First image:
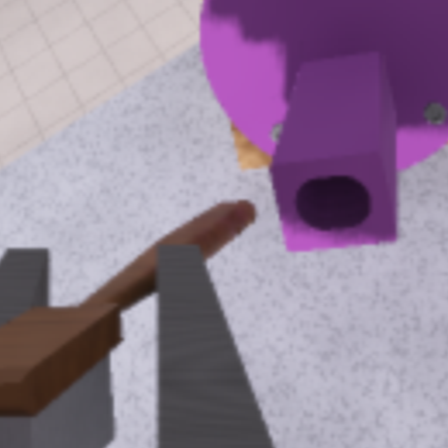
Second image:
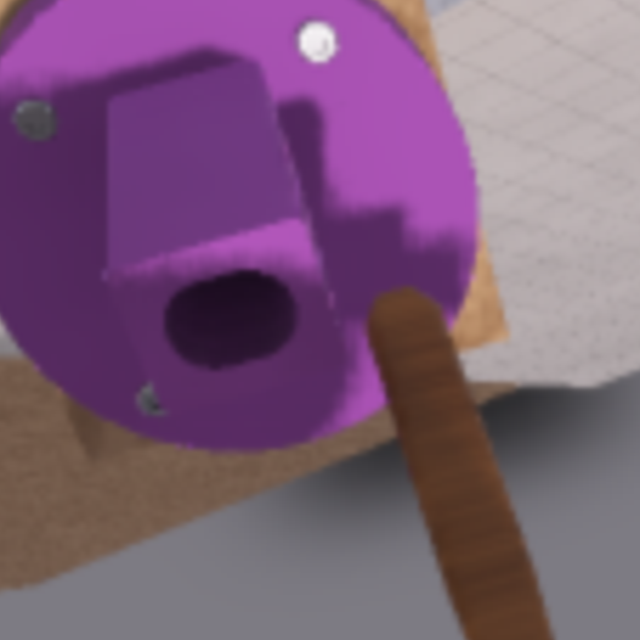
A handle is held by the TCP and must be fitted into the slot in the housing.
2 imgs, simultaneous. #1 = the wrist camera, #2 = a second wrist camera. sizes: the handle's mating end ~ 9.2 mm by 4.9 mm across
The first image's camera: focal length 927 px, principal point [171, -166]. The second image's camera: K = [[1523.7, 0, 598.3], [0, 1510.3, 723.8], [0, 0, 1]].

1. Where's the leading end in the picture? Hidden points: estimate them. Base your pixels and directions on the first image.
[238, 211]
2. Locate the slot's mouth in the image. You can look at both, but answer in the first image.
[332, 202]
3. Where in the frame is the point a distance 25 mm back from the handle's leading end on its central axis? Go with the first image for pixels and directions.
[208, 231]
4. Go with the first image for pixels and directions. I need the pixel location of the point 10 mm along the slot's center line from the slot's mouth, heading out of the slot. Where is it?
[329, 226]
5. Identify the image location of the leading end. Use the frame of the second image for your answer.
[396, 299]
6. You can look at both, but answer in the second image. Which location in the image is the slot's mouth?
[231, 320]
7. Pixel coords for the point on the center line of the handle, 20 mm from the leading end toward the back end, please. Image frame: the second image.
[436, 418]
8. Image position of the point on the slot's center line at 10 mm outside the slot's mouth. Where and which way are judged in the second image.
[236, 356]
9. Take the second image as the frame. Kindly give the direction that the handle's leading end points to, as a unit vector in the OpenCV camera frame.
[-0.29, -0.80, 0.53]
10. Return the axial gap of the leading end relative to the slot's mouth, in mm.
3.0
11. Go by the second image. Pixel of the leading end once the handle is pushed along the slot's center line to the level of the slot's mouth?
[392, 289]
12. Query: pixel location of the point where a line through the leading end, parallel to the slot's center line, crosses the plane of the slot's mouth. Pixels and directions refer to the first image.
[240, 204]
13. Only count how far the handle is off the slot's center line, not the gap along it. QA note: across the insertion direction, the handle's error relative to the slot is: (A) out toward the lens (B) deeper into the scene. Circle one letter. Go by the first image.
B
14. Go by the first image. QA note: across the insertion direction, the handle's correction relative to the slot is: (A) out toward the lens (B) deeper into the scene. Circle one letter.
A
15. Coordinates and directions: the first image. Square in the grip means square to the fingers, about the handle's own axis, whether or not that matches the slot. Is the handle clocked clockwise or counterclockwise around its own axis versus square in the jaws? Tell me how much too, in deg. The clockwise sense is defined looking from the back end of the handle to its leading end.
5° counterclockwise
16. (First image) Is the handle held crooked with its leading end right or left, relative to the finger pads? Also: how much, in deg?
17° right
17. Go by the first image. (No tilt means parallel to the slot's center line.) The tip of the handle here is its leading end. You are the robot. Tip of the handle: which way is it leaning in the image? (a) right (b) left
a
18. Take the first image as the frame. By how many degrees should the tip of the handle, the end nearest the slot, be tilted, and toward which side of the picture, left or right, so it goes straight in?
7° to the left
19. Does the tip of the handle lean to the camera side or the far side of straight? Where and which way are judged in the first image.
It leans to the far side, by 16°.
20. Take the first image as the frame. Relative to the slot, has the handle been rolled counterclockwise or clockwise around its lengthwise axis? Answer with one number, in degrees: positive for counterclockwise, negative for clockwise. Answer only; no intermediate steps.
-2
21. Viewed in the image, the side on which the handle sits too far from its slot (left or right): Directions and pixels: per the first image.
Left
